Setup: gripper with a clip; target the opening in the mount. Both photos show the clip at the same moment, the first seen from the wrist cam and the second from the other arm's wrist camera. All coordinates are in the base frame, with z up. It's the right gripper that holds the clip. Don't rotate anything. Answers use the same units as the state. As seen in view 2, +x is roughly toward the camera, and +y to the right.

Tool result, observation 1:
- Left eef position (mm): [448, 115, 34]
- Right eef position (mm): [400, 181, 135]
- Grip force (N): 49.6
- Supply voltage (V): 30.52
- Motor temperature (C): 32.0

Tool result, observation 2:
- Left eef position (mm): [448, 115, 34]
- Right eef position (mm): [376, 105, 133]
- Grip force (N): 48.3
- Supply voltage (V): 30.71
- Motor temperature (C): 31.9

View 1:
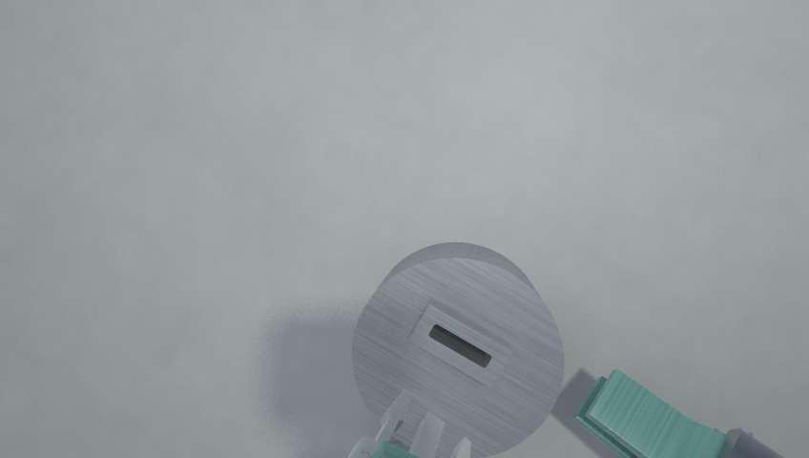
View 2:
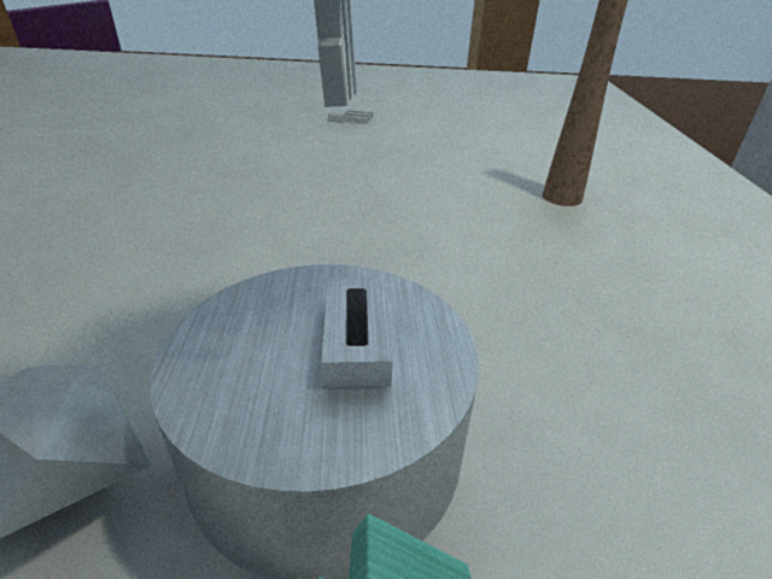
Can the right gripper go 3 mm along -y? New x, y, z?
[376, 102, 133]
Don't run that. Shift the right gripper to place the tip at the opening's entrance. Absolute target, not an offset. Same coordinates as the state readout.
[383, 108, 78]
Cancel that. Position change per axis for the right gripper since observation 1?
[-24, -76, -2]
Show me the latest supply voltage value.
30.71 V
